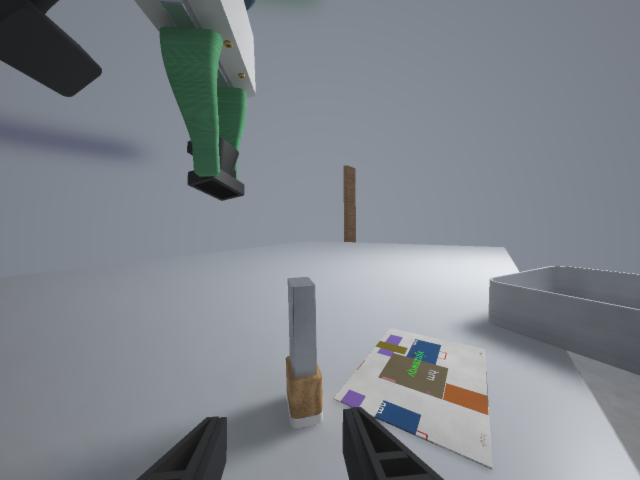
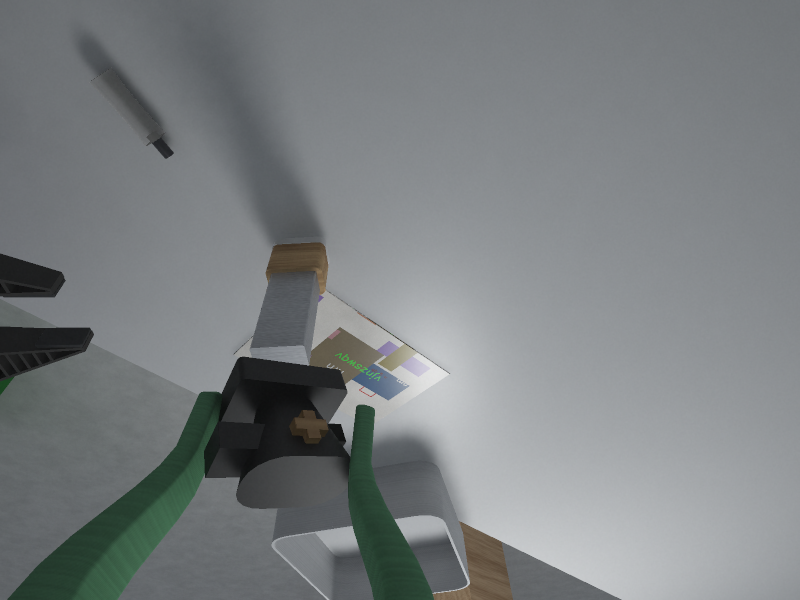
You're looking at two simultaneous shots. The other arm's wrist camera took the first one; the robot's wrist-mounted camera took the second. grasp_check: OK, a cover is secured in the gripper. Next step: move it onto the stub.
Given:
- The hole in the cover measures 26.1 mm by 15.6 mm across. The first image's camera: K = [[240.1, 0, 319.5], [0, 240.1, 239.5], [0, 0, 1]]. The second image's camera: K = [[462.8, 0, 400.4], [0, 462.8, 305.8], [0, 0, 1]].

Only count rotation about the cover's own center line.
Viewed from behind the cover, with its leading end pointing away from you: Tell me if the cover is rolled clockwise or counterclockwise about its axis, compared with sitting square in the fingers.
clockwise

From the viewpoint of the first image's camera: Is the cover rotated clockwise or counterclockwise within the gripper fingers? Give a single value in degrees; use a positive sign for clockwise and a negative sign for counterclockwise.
-23
